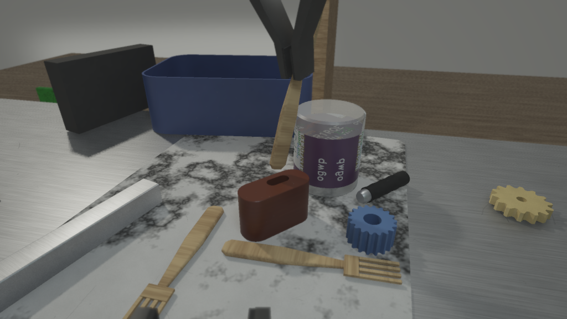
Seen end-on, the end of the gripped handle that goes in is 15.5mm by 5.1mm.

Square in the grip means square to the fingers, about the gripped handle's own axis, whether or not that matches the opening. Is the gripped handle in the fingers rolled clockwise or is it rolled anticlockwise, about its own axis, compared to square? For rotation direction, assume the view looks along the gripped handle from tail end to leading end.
clockwise
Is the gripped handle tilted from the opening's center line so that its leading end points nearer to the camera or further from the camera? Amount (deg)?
13.0° nearer
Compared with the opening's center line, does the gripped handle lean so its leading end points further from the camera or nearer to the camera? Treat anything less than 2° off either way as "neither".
nearer
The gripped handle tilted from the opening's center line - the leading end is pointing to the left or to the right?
left
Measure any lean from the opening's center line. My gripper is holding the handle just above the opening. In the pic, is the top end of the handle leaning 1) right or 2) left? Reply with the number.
1
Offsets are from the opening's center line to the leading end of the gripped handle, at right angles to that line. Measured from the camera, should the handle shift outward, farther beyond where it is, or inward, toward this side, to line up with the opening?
Inward
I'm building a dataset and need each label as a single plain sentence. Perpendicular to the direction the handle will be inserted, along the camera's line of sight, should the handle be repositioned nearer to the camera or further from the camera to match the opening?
It should be repositioned nearer to the camera.
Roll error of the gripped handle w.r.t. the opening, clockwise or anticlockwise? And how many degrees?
0.7° clockwise
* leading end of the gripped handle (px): [276, 168]
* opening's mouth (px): [277, 180]
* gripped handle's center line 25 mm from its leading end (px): [283, 139]
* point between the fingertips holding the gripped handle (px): [297, 75]
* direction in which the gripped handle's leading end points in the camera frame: [-0.22, 0.94, 0.25]
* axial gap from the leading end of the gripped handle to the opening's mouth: 0.55 cm
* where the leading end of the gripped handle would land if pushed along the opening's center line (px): [276, 174]
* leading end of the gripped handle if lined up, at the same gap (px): [277, 174]
